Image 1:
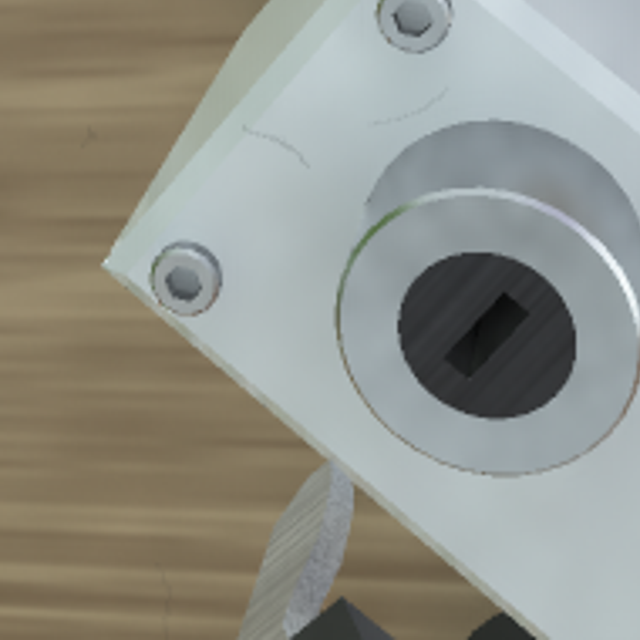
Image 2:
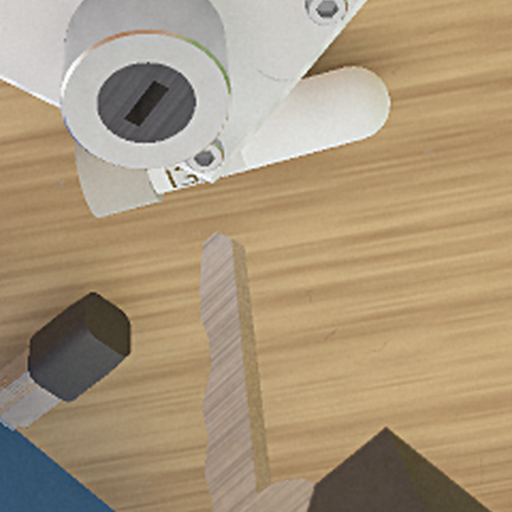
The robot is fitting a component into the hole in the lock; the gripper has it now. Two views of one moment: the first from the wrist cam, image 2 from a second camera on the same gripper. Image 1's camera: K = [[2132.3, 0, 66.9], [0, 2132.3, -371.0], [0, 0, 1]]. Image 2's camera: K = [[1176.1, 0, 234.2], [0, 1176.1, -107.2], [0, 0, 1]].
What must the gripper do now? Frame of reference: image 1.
Twist the component 6° counterclockwise, as seen from its tail end. Shift the component 7 mm right. Then guide it straight in.
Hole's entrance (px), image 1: [486, 335]
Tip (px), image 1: [330, 479]
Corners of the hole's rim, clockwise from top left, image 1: [504, 291], [530, 313], [468, 379], [442, 357]
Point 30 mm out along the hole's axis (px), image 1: [439, 577]
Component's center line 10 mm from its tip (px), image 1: [302, 574]
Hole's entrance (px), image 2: [146, 103]
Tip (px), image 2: [216, 241]
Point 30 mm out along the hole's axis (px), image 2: [148, 281]
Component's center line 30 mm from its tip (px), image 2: [236, 486]
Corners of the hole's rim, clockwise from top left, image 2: [153, 80], [169, 88], [139, 126], [123, 118]
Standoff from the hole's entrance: 24 mm
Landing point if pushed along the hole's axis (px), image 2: [205, 107]
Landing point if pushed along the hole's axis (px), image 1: [382, 305]
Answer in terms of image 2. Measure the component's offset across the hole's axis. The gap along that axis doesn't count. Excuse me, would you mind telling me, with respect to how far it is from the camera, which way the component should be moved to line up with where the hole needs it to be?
Nearer the camera
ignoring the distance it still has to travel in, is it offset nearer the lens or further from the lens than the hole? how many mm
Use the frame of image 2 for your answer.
further from the lens, 1 mm
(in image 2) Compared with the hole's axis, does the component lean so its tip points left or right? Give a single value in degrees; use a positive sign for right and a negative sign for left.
0
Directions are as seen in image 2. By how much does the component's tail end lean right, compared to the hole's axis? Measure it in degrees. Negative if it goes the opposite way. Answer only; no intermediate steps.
0
